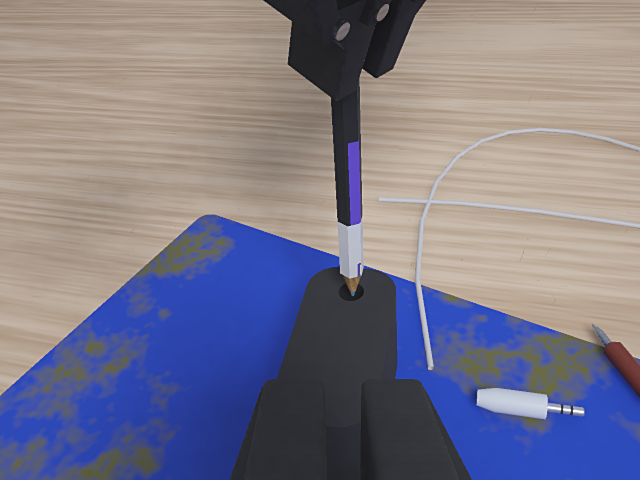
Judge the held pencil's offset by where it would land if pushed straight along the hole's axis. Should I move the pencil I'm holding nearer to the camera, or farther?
I should move it farther.
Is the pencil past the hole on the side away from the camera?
No
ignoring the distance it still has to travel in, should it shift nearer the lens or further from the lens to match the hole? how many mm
further from the lens, 2.2 mm
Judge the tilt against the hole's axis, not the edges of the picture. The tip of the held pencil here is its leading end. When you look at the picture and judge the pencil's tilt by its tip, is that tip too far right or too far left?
The tip is too far left.
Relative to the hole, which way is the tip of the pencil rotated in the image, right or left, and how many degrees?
Left, 2 degrees
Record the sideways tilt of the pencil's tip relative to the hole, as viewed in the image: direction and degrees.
Left, 2°
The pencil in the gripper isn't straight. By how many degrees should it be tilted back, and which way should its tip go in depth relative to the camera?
2°, tip away from the camera
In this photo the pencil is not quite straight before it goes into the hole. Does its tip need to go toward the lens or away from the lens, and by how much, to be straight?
Away from the lens, 2°
